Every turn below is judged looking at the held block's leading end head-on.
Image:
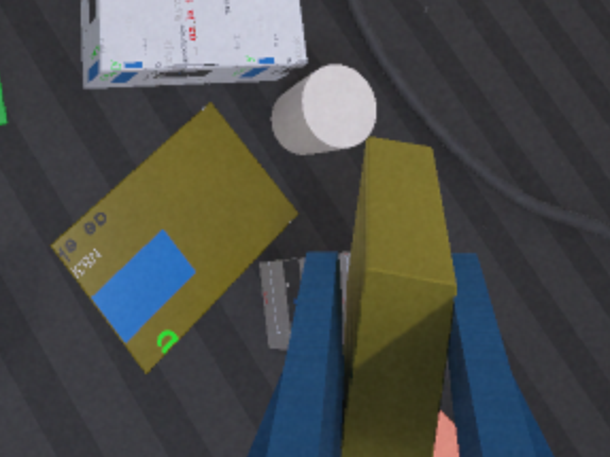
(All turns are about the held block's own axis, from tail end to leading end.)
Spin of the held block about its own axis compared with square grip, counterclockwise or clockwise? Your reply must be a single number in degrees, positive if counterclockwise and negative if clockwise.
10
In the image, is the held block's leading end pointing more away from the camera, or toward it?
away
